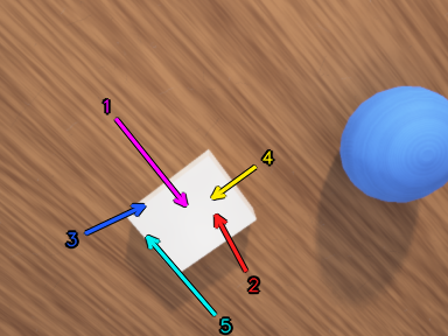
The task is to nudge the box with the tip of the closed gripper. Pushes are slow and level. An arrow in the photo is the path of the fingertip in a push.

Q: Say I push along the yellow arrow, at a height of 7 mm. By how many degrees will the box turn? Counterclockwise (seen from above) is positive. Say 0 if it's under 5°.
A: 0

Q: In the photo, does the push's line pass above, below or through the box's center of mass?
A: Through it

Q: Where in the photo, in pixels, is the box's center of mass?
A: [192, 212]

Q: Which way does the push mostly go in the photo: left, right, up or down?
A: left
